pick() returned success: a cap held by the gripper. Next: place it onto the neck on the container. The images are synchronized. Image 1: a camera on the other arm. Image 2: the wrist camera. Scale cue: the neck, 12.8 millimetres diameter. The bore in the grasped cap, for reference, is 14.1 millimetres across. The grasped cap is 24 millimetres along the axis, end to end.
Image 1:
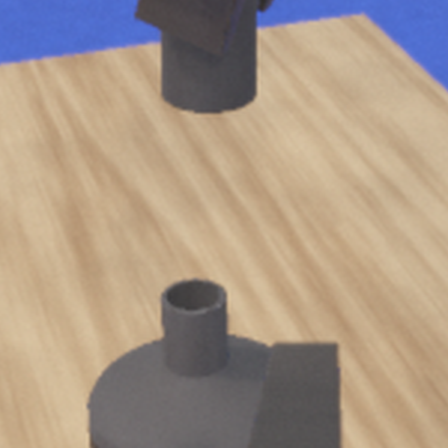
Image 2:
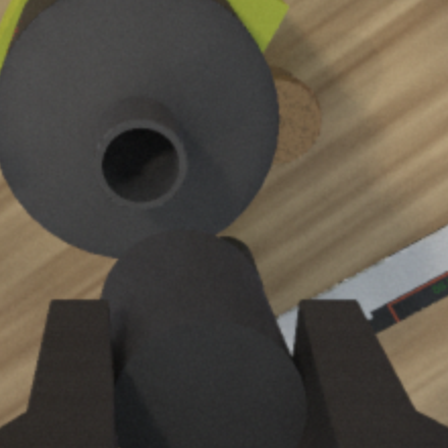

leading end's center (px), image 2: (181, 305)
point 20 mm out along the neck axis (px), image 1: (189, 204)
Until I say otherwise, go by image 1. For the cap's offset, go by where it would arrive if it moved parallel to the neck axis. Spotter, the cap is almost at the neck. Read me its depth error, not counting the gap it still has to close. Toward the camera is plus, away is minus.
-1.2 mm
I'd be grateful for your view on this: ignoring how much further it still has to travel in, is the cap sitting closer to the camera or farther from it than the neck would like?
farther
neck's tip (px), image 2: (140, 165)
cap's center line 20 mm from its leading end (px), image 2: (203, 392)
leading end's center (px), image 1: (209, 95)
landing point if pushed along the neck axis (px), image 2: (160, 192)
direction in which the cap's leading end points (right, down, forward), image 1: [-0.02, 0.91, 0.41]
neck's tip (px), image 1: (193, 295)
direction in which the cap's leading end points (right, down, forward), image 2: [0.00, -0.24, 0.97]
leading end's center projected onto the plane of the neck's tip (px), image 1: (217, 290)
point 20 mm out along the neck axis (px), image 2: (146, 209)
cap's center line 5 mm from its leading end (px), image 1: (209, 69)
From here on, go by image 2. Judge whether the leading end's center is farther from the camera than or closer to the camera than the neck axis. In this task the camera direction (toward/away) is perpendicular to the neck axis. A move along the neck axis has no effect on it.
farther
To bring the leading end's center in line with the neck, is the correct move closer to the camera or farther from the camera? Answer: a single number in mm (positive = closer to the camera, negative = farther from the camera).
4.2
